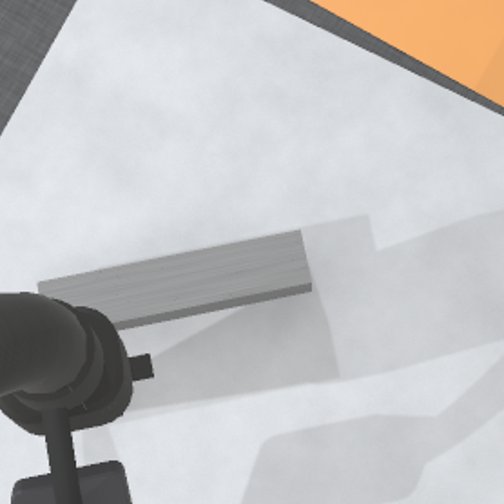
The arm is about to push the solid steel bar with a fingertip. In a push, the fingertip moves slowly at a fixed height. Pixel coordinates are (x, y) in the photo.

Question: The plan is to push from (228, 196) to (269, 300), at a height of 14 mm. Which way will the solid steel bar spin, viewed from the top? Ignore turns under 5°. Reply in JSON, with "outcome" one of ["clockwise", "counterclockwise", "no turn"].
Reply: {"outcome": "clockwise"}
